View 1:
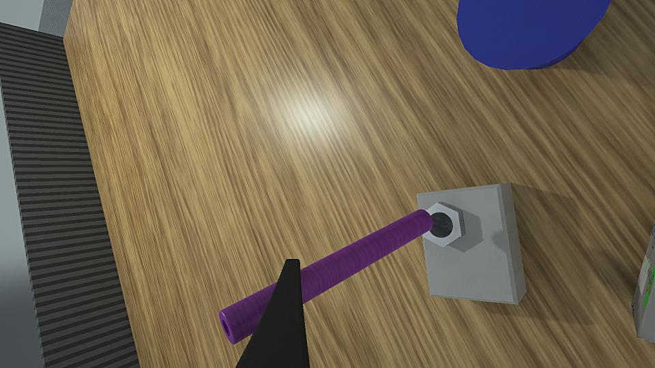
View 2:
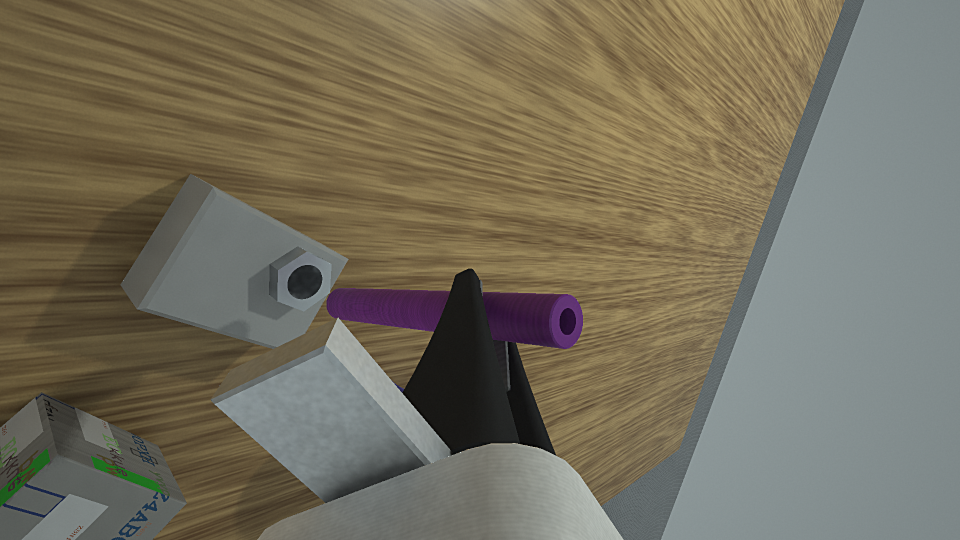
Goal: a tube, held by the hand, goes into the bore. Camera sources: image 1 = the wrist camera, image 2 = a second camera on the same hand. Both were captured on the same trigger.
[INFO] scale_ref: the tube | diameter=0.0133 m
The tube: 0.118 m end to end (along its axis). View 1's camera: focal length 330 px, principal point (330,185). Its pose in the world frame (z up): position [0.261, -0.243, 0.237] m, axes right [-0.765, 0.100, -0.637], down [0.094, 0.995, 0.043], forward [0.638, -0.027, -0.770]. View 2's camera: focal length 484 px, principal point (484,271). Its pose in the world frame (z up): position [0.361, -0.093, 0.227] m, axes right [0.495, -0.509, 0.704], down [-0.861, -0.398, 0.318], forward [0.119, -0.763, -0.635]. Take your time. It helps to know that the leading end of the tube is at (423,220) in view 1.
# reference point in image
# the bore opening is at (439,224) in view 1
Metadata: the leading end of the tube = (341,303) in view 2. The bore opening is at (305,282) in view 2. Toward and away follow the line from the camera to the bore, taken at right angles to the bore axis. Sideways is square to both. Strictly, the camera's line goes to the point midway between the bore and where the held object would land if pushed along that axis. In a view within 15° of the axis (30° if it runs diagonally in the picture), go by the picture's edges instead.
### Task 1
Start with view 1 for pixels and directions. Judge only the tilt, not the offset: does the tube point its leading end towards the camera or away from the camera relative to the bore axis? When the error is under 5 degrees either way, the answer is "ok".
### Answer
towards
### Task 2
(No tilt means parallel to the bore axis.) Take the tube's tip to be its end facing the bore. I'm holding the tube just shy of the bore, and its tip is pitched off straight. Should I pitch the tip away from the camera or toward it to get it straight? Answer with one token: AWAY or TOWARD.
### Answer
AWAY
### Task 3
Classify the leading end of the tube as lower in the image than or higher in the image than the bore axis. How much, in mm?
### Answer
higher, 5.7 mm
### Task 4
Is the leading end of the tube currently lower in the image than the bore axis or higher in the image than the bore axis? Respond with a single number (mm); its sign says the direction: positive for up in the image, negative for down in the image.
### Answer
5.7
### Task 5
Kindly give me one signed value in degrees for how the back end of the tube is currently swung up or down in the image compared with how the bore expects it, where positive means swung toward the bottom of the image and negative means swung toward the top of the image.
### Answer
+7.9°
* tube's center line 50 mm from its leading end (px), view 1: (359,255)
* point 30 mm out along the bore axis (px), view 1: (419,232)
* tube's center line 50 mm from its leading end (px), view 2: (408,309)
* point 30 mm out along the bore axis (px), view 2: (340,307)
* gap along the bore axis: 22.0 mm
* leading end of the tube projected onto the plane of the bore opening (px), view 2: (316,286)
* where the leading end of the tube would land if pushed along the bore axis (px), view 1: (438,215)
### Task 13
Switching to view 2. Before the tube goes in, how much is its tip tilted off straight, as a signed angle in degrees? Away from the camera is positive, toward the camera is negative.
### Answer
+14.8°
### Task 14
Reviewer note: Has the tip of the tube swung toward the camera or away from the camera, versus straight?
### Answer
The tip has swung 14.8° away from the camera.
